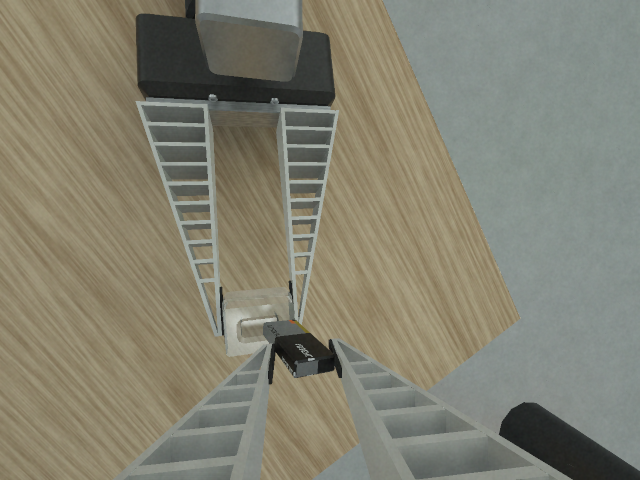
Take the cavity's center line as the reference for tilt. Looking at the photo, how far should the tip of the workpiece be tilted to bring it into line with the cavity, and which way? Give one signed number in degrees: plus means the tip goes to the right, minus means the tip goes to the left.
11°
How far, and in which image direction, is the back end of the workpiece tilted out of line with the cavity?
11° to the right
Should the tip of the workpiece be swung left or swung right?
It should be swung right.
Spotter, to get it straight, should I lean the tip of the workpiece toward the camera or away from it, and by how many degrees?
Away from the camera, 5°
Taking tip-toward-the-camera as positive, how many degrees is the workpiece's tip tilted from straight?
5 degrees
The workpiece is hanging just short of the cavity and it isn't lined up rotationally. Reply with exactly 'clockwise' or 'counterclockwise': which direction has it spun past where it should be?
clockwise
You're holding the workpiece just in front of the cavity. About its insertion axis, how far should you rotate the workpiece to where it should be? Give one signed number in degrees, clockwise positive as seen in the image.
-6°
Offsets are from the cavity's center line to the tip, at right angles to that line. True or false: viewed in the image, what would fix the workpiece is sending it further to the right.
False
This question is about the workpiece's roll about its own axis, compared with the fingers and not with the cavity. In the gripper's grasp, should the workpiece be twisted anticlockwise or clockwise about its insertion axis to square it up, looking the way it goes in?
Anticlockwise
